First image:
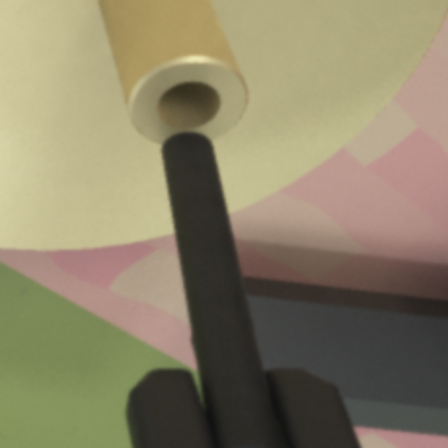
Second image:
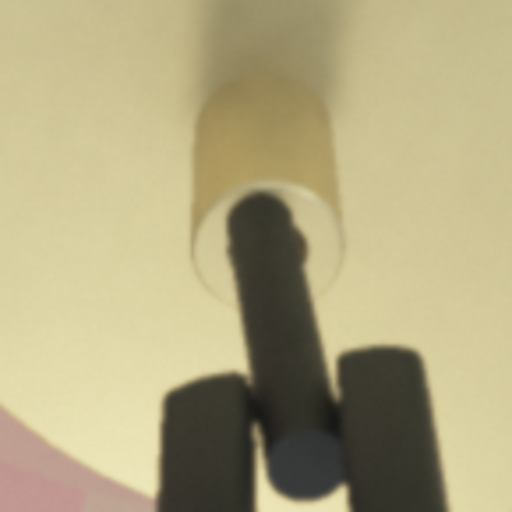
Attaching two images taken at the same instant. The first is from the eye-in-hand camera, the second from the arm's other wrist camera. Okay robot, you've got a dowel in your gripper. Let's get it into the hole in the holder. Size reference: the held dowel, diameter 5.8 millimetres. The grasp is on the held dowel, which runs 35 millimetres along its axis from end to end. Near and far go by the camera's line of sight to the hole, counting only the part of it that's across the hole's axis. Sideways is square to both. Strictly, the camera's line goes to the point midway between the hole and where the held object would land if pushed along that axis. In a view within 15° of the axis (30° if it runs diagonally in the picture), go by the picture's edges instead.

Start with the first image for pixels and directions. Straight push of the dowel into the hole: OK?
No. Tilt the dowel's rear end 5° to the right, pivoting on its tip. Move the dowel 2 mm to the right and 4 mm toward the viewer. Then push it straight in.
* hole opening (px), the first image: (188, 105)
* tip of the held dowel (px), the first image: (187, 149)
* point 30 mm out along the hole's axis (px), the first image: (270, 340)
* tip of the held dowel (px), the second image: (259, 223)
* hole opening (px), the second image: (267, 251)
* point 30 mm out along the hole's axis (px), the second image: (276, 470)
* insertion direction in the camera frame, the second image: [0.03, -0.45, 0.89]
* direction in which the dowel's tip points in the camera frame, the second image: [-0.05, -0.40, 0.92]
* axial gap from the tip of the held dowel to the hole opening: 2 mm
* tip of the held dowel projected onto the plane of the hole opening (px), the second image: (259, 208)
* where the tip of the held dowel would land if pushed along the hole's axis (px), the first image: (182, 134)
